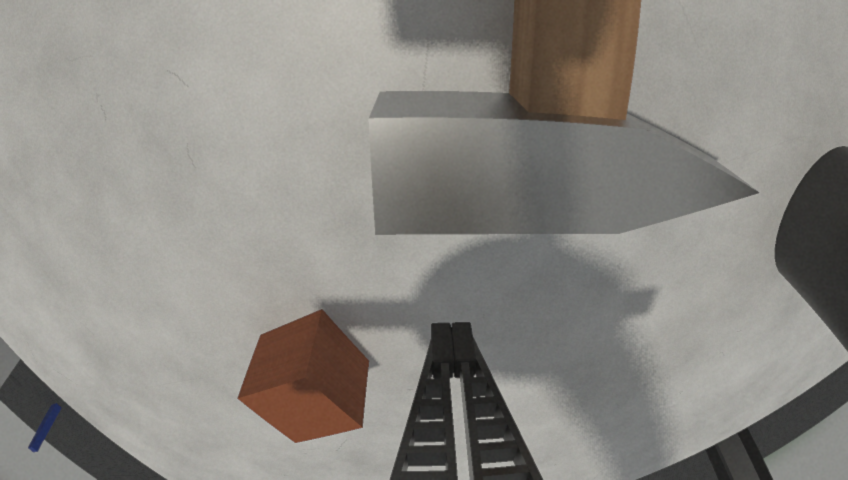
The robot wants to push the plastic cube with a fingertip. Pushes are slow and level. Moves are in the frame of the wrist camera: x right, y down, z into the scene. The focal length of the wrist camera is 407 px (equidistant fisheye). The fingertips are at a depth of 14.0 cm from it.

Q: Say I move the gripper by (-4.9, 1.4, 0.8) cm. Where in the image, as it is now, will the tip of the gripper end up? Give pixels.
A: (318, 360)

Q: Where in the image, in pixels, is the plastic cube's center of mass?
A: (307, 379)

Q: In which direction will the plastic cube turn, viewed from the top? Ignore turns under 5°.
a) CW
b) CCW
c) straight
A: b
